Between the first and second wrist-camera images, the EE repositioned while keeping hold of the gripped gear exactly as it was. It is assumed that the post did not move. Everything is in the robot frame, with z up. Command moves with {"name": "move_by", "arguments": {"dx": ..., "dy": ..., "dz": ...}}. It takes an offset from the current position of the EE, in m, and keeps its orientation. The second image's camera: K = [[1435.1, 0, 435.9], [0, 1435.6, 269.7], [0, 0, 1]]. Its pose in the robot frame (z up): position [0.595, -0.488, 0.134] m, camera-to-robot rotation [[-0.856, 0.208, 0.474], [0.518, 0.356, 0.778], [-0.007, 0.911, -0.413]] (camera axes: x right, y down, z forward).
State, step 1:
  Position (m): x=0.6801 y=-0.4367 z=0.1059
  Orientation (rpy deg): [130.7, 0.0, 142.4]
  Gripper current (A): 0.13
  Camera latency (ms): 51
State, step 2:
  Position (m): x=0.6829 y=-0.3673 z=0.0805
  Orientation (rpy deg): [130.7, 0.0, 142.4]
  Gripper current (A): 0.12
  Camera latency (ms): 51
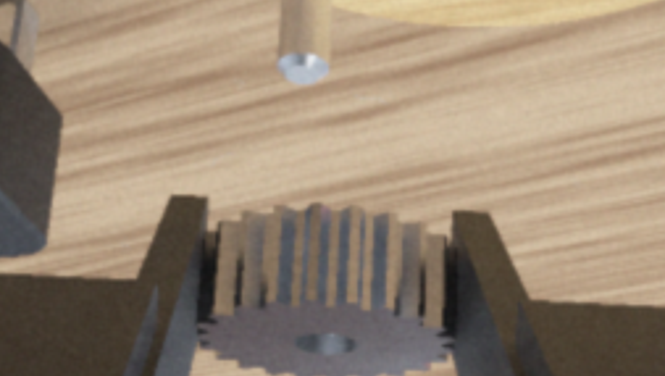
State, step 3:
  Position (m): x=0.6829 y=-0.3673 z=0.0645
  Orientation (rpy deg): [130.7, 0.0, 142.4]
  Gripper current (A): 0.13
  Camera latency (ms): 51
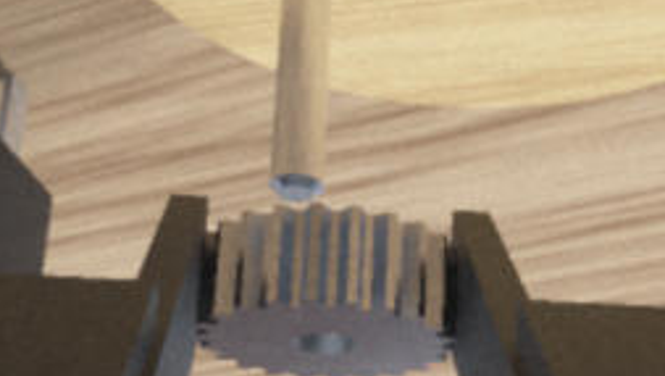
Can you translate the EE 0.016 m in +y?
{"name": "move_by", "arguments": {"dx": 0.0000, "dy": 0.0160, "dz": 0.0000}}

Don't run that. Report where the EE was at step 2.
x=0.6829 y=-0.3673 z=0.0805
